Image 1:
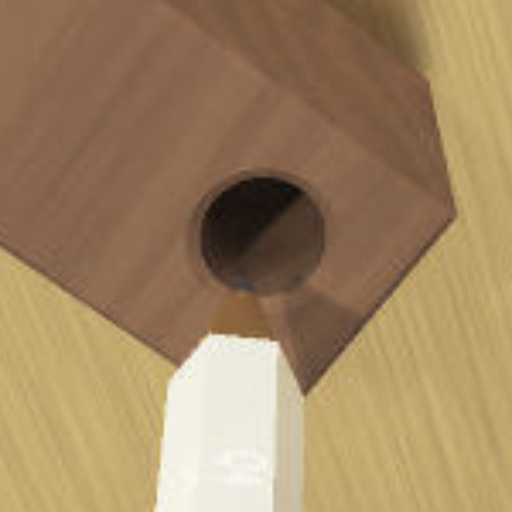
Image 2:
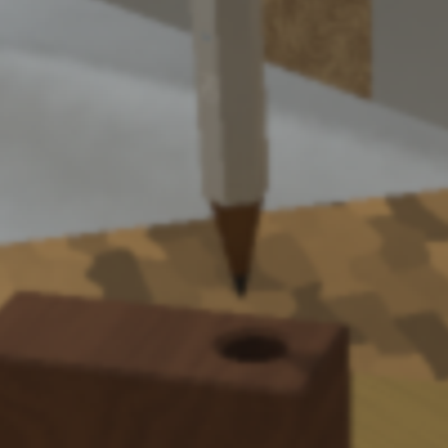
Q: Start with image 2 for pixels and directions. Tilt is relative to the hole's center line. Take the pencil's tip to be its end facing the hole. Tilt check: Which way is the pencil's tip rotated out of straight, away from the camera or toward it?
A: The tip is rotated 4° away from the camera.
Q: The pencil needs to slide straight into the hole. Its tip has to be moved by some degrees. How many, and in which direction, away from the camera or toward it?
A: 4 degrees, toward the camera.
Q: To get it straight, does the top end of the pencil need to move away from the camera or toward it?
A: Away
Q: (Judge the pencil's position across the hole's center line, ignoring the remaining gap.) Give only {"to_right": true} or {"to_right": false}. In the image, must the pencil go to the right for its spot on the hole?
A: {"to_right": true}
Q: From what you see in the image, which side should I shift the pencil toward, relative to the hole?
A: The right
